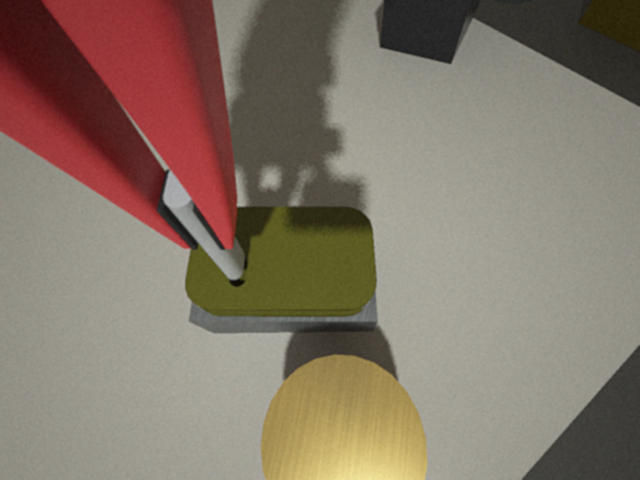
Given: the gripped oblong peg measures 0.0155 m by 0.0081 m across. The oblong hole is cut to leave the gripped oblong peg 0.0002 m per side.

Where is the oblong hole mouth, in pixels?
(238,271)
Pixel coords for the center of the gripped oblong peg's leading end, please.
(235,263)
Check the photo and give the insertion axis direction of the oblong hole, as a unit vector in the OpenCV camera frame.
[0.00, 0.41, 0.91]
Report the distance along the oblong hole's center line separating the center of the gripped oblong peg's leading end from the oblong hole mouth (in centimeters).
0.77 cm
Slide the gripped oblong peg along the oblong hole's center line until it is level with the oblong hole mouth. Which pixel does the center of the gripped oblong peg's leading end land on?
(238,269)
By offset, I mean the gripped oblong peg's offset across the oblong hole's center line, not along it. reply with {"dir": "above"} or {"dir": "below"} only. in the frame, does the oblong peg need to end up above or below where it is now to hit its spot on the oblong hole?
{"dir": "below"}
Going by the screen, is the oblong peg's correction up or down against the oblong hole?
The correction is down on the screen.
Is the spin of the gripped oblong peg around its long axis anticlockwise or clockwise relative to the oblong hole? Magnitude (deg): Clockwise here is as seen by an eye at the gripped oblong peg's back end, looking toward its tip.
Anticlockwise, 0.1 degrees
